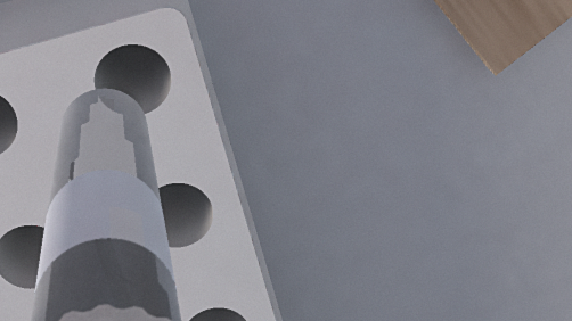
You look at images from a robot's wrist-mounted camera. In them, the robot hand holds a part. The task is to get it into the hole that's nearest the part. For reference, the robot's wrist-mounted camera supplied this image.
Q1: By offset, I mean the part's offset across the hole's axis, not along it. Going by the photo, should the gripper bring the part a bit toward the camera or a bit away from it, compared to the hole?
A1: A bit away from the camera, 2.7 mm.
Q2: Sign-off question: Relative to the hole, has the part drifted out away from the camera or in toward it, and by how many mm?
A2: In toward the camera, 2.7 mm
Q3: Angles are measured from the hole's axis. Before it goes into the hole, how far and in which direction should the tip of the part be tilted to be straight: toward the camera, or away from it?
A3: 7.9° toward the camera
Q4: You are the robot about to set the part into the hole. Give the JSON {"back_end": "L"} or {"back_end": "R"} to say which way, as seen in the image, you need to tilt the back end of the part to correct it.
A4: {"back_end": "L"}
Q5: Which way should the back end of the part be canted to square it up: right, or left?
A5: It should be canted left.
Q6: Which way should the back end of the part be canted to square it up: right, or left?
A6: It should be canted left.
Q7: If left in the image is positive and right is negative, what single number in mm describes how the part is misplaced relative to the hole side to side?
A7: +6.5 mm
